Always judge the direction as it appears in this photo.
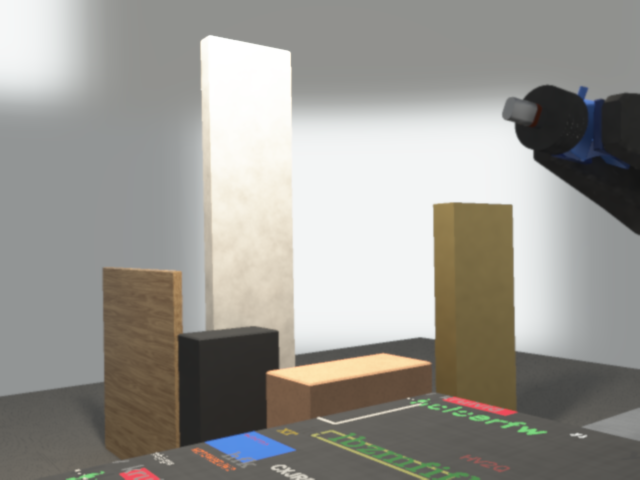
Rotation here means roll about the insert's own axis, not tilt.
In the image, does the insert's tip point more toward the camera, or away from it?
toward

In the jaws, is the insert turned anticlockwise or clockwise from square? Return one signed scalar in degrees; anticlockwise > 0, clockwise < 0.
-21
